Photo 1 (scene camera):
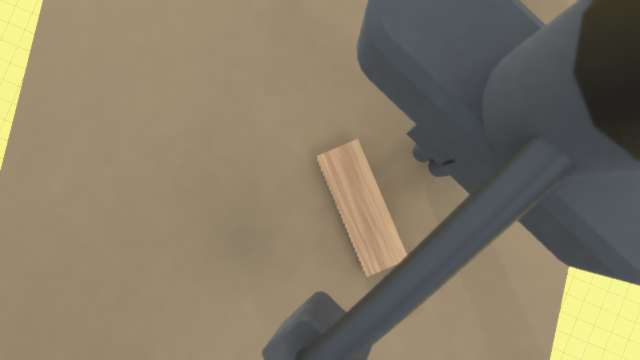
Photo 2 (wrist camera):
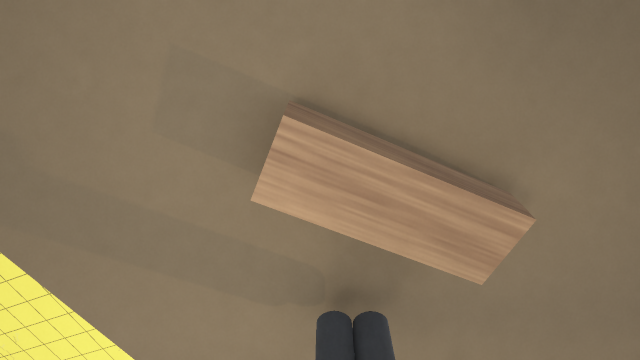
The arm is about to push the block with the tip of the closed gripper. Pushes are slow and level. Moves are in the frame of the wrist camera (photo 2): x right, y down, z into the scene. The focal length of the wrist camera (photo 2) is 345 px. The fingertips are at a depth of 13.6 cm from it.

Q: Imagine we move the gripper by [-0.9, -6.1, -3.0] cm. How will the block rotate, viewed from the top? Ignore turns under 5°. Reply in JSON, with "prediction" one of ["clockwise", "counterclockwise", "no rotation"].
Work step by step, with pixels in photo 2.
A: The push goes from [351, 329] to [332, 171].
In photo 2, it goes mostly up.
The center of mass is at [389, 196]. Projected to the push's height, it's at [391, 201].
The push's line passes left of the center of mass.
Pushing up, left of the center of mass, turns it clockwise.
Answer: {"prediction": "clockwise"}
